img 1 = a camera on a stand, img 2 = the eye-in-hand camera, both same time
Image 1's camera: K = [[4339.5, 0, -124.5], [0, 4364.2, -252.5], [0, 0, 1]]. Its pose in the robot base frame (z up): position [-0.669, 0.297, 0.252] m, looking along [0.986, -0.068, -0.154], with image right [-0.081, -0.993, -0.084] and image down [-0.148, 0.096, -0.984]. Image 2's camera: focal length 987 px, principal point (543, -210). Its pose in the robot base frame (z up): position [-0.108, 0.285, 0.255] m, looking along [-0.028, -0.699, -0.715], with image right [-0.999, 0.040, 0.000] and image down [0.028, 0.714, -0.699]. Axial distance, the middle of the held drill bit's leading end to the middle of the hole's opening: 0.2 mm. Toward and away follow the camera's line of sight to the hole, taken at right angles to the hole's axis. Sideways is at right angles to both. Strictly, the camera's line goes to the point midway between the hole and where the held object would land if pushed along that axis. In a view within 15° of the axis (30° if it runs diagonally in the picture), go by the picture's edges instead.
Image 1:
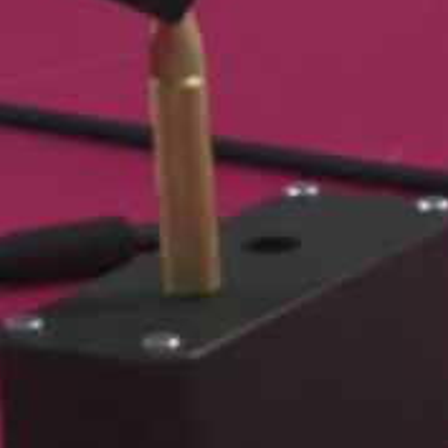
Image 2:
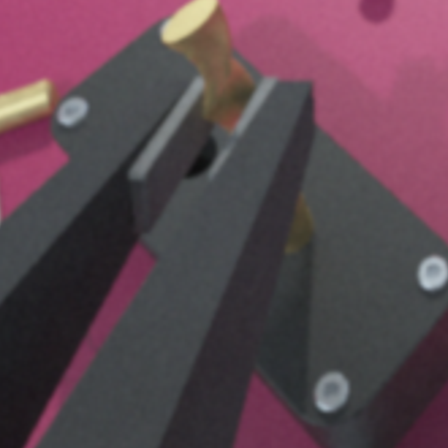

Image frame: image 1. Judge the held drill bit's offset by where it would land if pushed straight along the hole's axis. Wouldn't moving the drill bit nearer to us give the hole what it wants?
No

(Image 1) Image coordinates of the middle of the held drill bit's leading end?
(193, 292)

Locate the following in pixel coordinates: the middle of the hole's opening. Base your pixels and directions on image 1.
(271, 245)

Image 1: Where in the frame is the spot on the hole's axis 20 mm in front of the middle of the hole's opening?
(261, 114)

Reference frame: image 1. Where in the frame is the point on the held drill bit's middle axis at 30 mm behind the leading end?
(177, 89)

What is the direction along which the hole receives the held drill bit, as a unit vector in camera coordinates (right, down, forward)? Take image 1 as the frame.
[0.08, 0.98, 0.15]

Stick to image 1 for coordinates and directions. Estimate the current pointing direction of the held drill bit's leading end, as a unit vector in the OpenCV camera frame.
[0.08, 0.98, 0.15]

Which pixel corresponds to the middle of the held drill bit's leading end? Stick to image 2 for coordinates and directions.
(291, 231)

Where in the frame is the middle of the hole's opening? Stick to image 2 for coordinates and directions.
(192, 154)

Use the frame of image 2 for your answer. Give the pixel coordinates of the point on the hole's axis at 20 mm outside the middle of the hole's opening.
(163, 104)

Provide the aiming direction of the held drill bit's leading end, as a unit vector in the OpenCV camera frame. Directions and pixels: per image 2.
[0.00, 0.70, 0.71]

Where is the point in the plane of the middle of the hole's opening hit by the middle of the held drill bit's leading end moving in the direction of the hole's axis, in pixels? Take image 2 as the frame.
(291, 231)

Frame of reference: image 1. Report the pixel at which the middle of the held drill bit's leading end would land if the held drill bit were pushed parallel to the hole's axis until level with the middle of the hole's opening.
(193, 293)

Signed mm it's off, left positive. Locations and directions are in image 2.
-8.5 mm
